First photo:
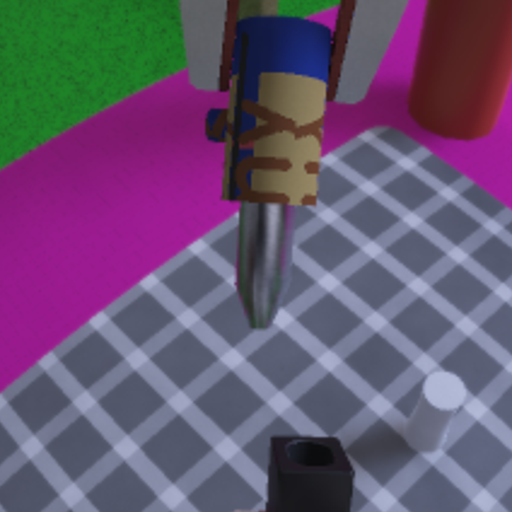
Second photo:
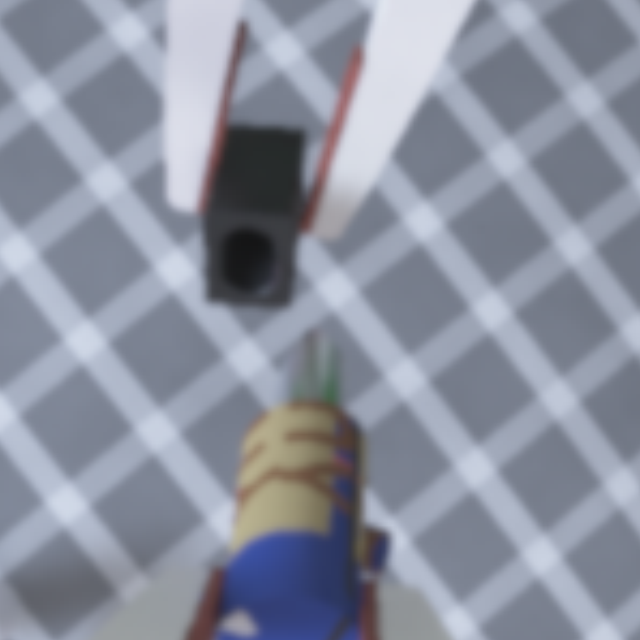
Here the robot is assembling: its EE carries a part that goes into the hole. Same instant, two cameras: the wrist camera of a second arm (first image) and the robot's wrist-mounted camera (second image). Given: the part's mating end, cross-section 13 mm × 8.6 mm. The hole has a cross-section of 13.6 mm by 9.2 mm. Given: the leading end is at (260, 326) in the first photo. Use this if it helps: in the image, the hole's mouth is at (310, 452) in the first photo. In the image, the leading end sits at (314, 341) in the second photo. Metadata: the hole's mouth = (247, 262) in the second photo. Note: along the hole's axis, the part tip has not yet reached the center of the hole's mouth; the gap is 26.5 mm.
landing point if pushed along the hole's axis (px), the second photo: (324, 236)
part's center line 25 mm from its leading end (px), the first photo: (270, 186)
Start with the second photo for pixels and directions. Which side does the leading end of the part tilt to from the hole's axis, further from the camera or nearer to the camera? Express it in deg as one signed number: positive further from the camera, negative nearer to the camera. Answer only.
0
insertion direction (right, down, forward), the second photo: [0.06, -0.74, 0.66]
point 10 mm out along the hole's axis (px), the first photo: (315, 405)
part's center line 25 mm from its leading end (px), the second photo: (303, 466)
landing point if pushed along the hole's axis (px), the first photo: (251, 463)
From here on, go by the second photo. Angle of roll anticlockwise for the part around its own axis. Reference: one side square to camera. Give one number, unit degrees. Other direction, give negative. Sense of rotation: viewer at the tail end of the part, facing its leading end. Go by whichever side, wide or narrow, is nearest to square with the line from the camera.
-17
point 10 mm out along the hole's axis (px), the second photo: (241, 299)
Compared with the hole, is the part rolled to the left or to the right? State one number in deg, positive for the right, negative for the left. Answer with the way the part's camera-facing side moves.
19
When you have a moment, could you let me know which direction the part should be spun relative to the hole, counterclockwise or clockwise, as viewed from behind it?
Counterclockwise
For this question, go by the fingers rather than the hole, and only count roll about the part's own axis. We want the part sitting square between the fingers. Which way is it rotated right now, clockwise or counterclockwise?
Right now it's rotated clockwise, by 19°.
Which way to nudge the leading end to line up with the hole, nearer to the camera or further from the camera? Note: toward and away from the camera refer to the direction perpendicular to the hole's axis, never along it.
further
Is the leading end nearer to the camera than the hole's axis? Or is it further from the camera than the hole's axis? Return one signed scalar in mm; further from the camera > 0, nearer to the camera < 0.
-7
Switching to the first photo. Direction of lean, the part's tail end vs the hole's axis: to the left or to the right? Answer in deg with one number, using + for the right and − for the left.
-1
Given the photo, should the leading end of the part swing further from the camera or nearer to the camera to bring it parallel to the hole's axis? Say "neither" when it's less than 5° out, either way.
neither
